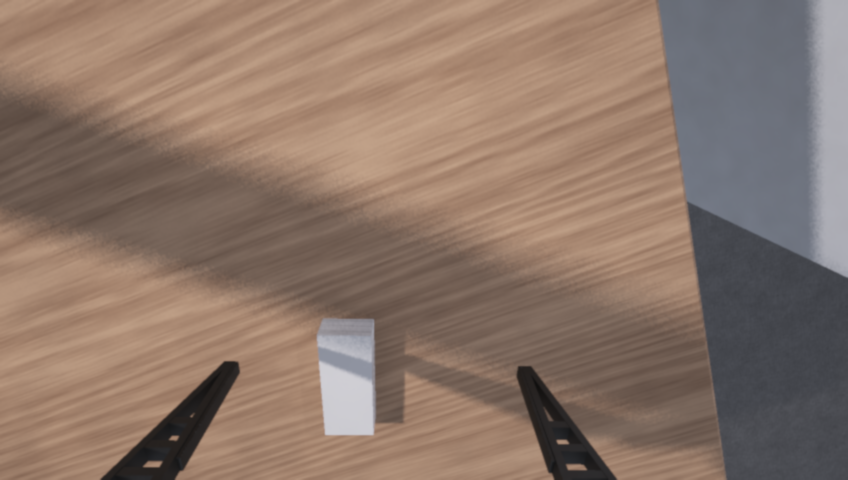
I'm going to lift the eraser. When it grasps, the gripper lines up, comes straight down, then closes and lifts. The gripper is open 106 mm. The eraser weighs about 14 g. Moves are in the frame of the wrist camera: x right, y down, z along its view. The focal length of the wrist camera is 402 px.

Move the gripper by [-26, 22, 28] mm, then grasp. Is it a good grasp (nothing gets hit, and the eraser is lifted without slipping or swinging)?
No.

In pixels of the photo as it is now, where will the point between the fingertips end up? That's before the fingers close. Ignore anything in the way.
[328, 398]

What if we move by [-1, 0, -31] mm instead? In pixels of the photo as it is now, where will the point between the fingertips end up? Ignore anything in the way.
[366, 401]

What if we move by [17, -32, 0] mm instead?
[425, 286]

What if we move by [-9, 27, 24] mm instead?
[365, 412]

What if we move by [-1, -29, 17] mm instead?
[381, 287]

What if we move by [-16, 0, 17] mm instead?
[347, 356]

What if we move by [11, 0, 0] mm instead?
[409, 368]
